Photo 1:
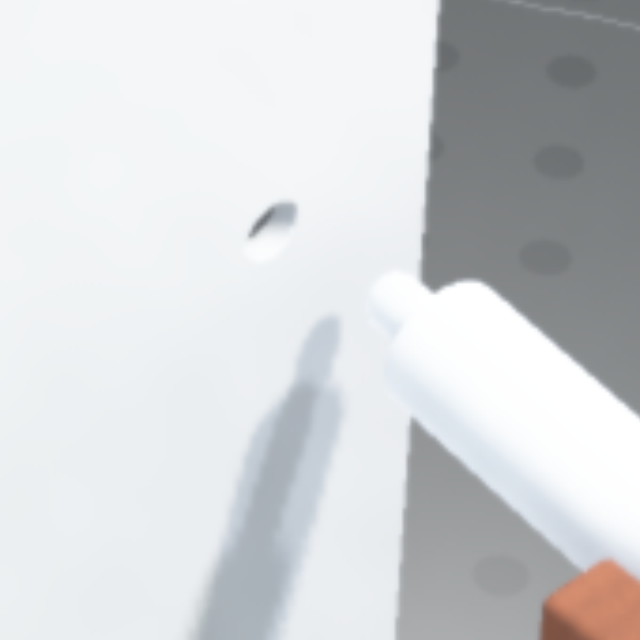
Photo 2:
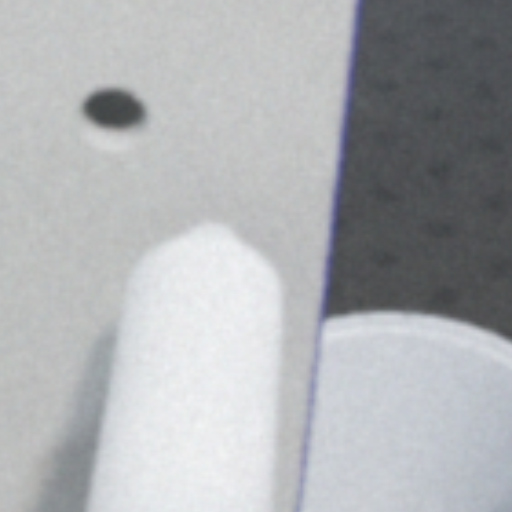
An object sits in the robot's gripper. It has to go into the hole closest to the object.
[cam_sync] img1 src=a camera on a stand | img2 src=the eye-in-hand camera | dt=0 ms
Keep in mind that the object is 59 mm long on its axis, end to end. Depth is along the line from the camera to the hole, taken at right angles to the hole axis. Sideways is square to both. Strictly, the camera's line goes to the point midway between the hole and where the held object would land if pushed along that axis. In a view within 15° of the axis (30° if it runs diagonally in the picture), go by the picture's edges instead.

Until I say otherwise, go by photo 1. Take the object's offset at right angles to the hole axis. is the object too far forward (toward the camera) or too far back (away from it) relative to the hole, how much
too far back, 11.3 mm

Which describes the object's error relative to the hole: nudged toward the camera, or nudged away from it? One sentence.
It's nudged away from the camera.

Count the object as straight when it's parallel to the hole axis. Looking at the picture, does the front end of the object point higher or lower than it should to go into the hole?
higher

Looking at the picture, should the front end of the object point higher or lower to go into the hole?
lower

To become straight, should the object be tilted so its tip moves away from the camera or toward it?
It should be tilted so its tip moves toward the camera.
